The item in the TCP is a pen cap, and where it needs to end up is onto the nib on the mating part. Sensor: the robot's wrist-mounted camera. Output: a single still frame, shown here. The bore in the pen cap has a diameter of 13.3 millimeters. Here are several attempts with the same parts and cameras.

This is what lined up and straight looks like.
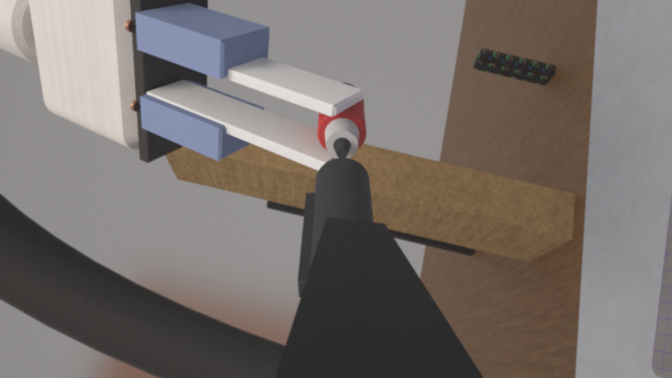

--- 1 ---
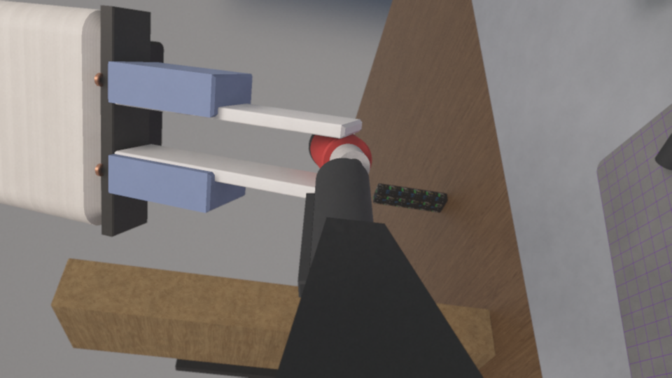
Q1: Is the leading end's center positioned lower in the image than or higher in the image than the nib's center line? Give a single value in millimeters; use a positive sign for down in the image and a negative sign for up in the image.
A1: 1.7

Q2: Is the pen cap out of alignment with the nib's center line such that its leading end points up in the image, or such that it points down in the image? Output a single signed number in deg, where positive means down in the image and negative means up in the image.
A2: -15.6

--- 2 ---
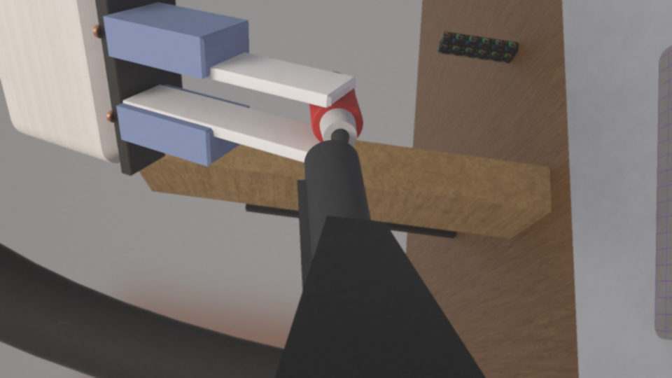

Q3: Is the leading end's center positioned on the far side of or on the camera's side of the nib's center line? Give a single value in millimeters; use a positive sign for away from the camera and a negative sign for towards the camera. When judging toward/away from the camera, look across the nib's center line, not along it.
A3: -1.0

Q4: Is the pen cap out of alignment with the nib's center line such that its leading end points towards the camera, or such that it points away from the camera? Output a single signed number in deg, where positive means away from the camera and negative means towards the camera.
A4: -9.2

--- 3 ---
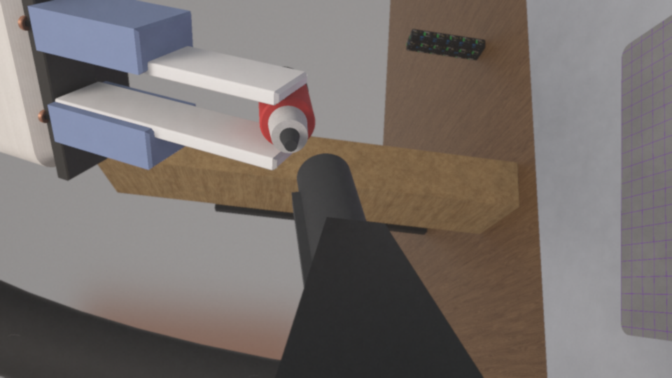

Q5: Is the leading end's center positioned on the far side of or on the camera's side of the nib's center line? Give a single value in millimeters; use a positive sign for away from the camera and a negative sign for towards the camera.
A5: 11.9

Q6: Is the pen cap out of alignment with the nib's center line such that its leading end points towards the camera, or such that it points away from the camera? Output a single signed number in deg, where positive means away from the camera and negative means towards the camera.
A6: -2.2

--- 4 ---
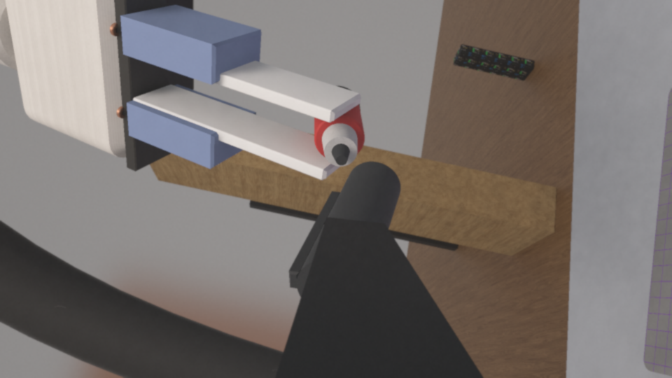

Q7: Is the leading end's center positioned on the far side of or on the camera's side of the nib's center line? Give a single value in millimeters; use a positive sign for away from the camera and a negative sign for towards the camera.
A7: 3.0

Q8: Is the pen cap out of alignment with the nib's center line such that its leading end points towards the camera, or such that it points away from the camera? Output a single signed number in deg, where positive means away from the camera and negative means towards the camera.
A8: 4.1

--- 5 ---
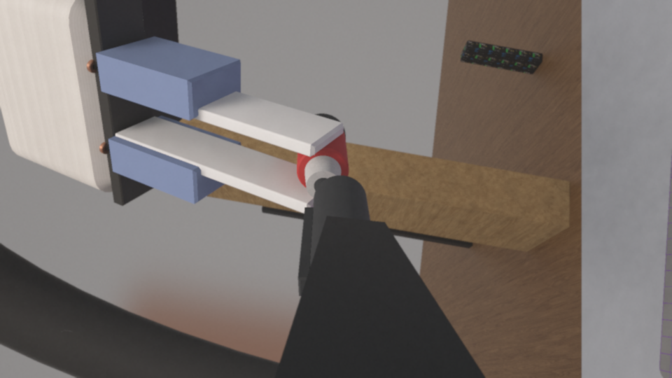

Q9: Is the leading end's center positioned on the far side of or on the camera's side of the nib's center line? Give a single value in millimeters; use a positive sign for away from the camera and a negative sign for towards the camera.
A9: 0.8

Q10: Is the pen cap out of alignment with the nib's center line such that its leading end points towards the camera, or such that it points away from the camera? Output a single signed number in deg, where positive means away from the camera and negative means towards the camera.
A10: 8.7

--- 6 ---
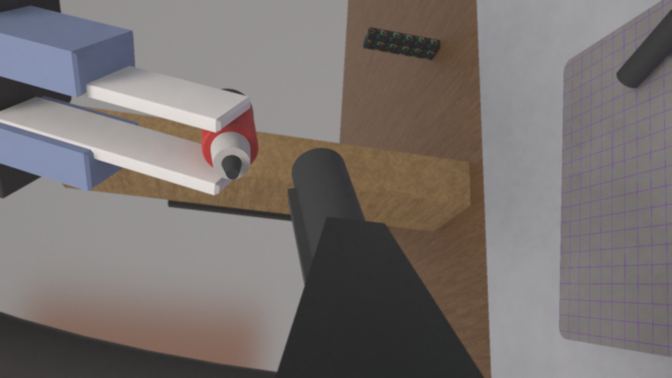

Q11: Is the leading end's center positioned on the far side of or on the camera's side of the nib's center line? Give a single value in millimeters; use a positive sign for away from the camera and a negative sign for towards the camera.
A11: 4.3

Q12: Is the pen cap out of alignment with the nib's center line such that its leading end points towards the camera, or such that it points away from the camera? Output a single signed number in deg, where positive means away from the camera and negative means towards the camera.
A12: -4.1

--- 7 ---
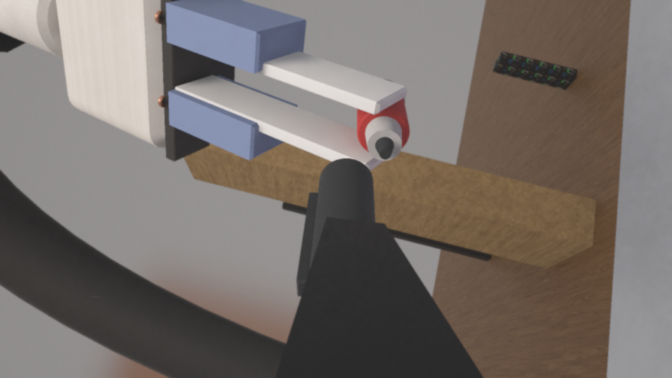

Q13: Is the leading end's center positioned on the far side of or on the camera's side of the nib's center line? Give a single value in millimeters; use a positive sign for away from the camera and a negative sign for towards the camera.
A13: 5.3

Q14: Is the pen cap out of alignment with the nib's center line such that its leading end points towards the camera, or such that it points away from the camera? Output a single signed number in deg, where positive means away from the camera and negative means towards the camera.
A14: 0.0
